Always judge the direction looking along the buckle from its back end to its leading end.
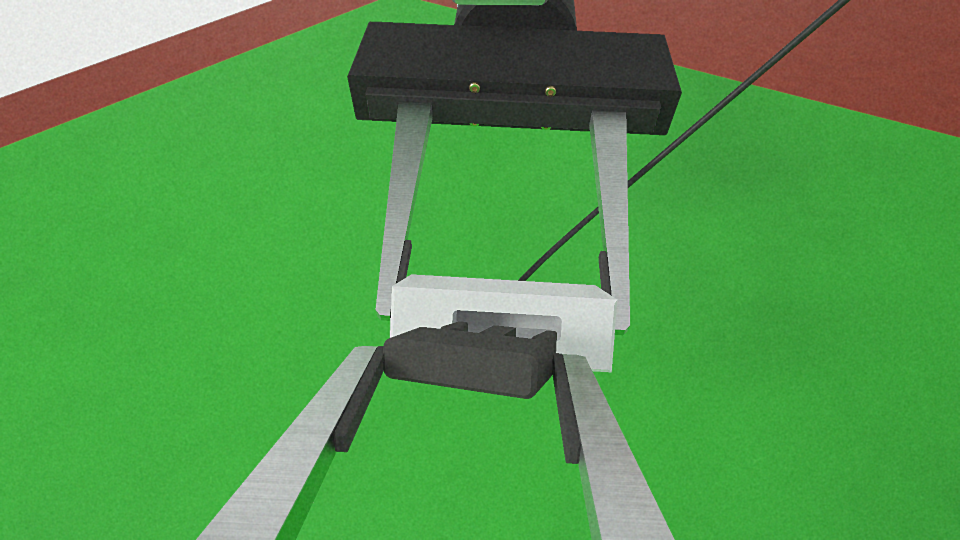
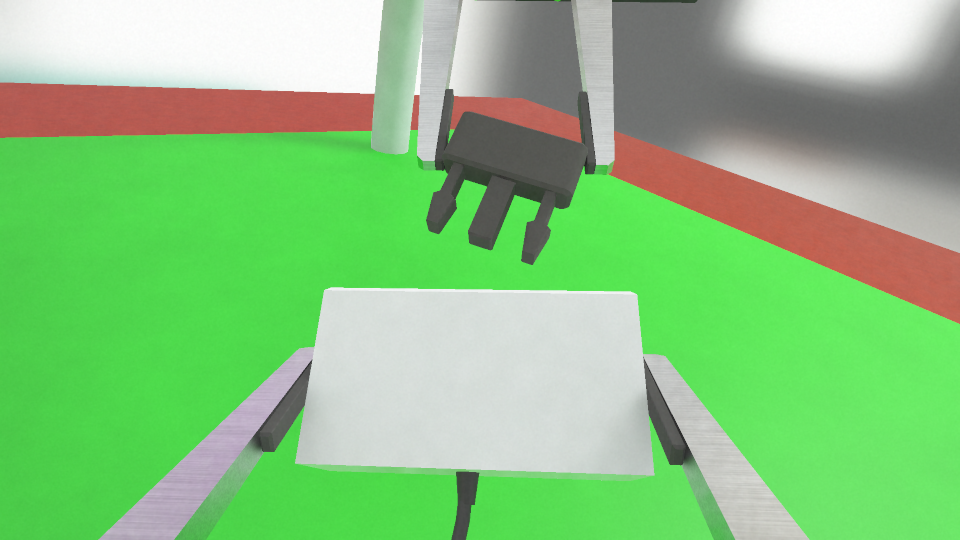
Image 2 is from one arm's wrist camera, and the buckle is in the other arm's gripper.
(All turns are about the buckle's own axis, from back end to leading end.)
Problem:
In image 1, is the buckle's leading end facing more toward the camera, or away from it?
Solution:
Away
